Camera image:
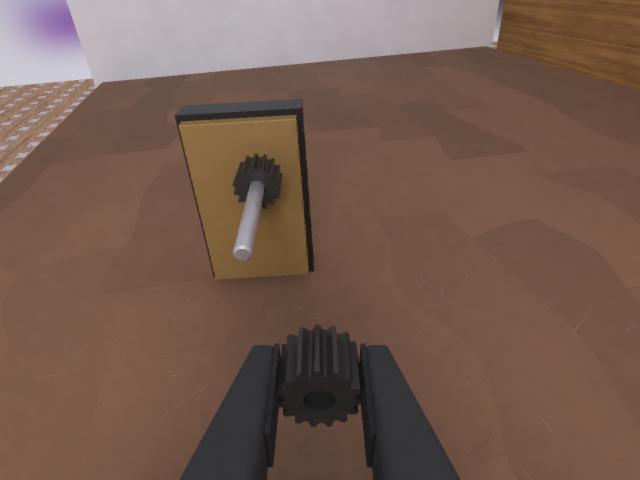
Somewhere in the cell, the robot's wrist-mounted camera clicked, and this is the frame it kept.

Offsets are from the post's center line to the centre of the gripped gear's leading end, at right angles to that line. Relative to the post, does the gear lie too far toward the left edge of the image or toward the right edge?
It lies too far toward the right edge.

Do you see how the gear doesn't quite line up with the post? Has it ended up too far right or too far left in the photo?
It's ended up too far right.

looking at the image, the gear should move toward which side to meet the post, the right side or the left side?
the left side

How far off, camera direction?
2.5 mm too far from the camera.
